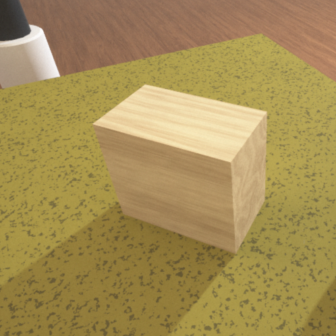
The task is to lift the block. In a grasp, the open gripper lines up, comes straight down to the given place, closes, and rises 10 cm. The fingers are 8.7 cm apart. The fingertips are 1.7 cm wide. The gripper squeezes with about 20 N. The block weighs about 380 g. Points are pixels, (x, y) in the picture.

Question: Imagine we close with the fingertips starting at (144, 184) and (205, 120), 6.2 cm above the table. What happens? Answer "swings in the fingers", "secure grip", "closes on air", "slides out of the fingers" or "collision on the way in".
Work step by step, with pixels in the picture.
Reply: Way in: clear.
The fingers overlap it by 3.2 cm from their tips.
Width at the pads: 6.1 cm
Once gripped, the pads press on it head-on.
Weight: about 380 g
Center of mass: (189, 166), 0.9 cm horizontally from the middle of where it's gripped
The pads can hold that.
Answer: secure grip
